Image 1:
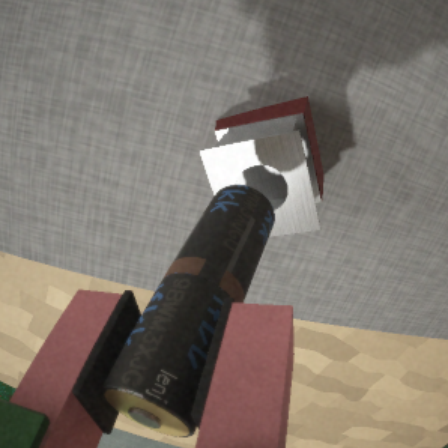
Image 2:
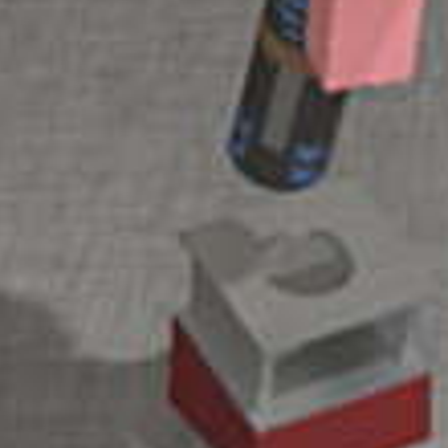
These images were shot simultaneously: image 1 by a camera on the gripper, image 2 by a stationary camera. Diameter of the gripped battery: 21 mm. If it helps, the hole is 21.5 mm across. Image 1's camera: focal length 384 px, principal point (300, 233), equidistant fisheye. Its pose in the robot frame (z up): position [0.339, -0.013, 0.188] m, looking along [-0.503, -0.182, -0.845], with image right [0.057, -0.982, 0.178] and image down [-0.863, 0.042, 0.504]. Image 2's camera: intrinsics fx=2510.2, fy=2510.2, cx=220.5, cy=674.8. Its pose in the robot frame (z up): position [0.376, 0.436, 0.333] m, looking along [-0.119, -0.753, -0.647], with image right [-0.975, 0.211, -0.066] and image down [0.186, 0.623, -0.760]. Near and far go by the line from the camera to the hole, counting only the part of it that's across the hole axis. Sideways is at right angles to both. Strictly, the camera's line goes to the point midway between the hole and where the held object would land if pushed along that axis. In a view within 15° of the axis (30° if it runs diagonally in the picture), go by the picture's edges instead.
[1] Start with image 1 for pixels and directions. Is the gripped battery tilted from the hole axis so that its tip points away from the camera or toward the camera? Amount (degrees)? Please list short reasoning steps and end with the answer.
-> Tip at (243, 211)
50 mm back along its center line: (180, 339)
If it were straight, that would be at (202, 330)
The difference has a component of 18.0 px away from the camera
At about 2.7 px/mm, that's 18.0 / 2.7 = 6.7 mm
Its back end leans asin(6.7 / 50) = 8° that way, so its tip points toward the camera
Final answer: toward, 8 degrees
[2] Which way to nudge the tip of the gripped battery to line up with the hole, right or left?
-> right
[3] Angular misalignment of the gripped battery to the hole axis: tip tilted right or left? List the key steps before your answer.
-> Tip at (243, 211)
50 mm back along its center line: (180, 339)
If it were straight, that would be at (202, 330)
The difference has a component of 19.6 px left
At about 4.48 px/mm, that's 19.6 / 4.48 = 4.4 mm
Its back end leans asin(4.4 / 50) = 5° that way, so its tip points right
Final answer: right
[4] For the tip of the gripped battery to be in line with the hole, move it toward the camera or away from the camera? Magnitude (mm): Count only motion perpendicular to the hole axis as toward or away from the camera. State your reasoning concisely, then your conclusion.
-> Image 1: tip at (243, 211), hole at (261, 189)
Image 2: tip at (278, 155), hole at (305, 261)
Let g be the gap along the axis, d the offset away from image 1's camera, and s the offset to the right in image 1
s ≈ -3.5 mm
In image 1 it looks 8.5 mm out along the axis: 0.48 g + 0.88 d + 0.02 s = 8.5
In image 2 it looks 21.0 mm out along the axis: 0.73 g + 0.01 d + 0.69 s = 21.0
Solving: g = 32.2 mm, d = -7.8 mm
Final answer: away, 7.8 mm
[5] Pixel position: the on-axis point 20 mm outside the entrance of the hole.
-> (253, 215)
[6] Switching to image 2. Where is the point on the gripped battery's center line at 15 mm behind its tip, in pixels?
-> (292, 103)
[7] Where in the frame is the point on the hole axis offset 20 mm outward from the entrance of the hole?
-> (312, 192)
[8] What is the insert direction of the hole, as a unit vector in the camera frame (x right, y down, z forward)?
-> [-0.05, 0.60, 0.80]
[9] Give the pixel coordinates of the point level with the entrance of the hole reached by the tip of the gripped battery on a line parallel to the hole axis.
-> (268, 269)
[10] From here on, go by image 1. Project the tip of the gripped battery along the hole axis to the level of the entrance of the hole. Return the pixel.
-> (259, 169)
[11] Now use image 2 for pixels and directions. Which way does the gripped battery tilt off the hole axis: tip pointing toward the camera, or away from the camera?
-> away
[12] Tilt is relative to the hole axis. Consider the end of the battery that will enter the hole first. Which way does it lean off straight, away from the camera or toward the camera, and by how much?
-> Away from the camera, 5°
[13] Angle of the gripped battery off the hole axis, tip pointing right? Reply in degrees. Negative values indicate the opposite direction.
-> -8
